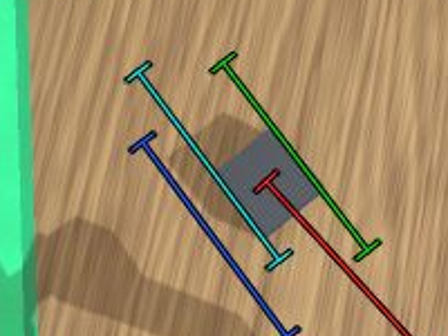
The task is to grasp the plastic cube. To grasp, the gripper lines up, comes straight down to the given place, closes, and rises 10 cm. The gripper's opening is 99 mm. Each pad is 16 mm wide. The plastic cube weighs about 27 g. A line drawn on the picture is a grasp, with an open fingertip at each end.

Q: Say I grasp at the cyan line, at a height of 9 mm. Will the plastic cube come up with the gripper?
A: No.
